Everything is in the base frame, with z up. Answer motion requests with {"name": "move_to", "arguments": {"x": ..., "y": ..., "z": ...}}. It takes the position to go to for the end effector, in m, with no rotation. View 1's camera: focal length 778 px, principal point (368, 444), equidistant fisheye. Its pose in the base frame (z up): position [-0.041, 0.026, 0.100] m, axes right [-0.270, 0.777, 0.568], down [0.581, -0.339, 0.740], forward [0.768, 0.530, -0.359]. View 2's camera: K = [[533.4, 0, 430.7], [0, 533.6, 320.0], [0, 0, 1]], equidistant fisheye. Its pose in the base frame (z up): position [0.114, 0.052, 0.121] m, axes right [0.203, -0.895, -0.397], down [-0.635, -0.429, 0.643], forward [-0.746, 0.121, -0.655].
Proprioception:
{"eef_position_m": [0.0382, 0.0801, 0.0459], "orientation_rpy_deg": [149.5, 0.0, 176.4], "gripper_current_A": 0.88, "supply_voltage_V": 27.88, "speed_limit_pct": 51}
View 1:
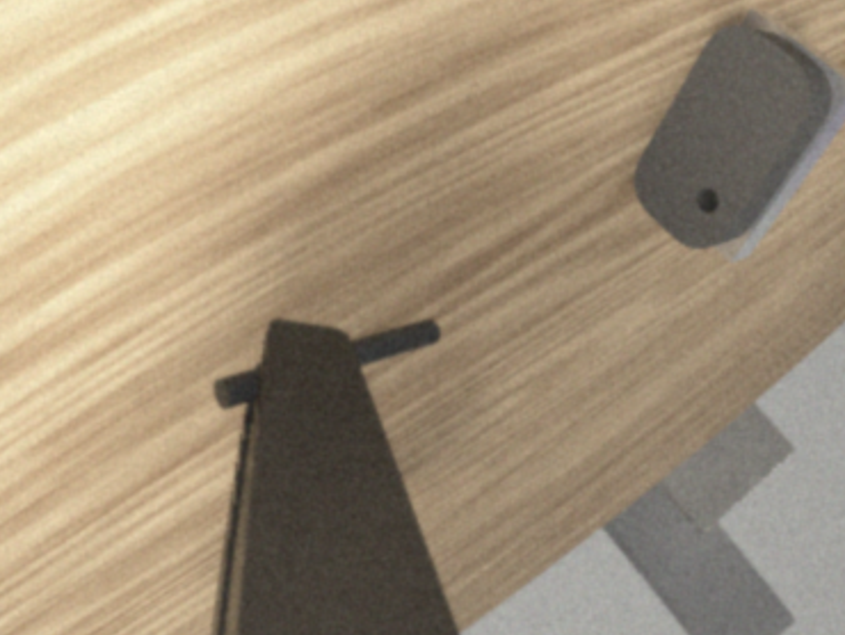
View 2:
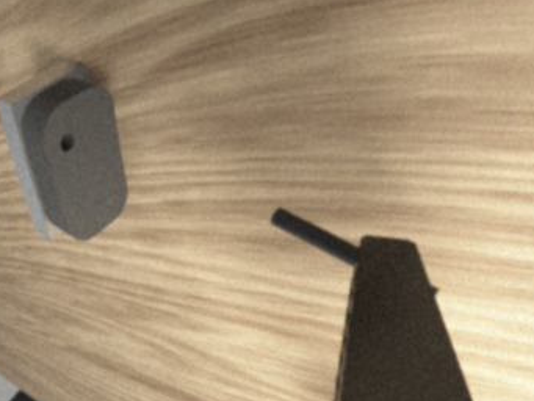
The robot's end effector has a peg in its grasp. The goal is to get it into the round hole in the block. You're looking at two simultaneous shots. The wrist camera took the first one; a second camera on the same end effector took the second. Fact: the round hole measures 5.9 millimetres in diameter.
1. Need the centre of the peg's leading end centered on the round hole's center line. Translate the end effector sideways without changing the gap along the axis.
{"name": "move_to", "arguments": {"x": 0.0272, "y": 0.0801, "z": 0.0427}}

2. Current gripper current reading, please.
0.88 A

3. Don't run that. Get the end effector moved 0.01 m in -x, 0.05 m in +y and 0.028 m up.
{"name": "move_to", "arguments": {"x": 0.0282, "y": 0.1301, "z": 0.0739}}
